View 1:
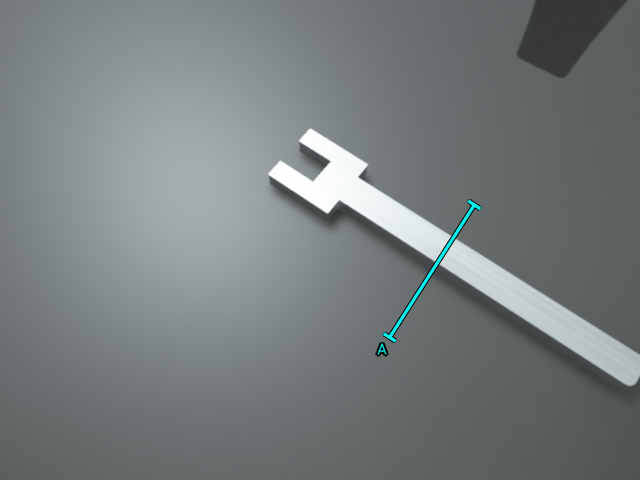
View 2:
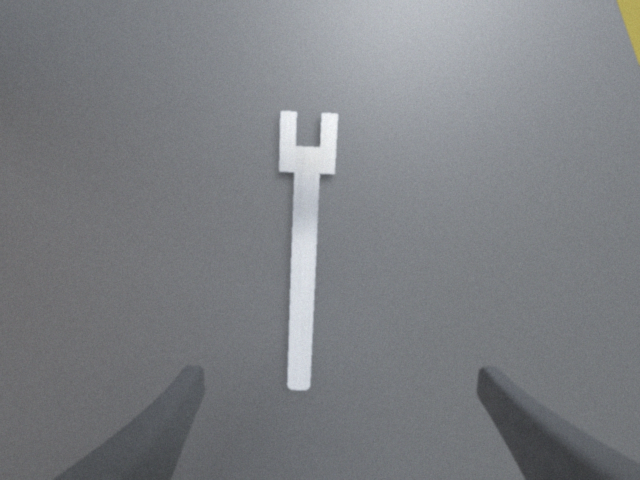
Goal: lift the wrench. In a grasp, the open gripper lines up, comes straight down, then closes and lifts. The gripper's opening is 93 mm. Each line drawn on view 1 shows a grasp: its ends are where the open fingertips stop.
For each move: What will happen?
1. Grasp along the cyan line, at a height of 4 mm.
It's held firmly, and lifts cleanly.
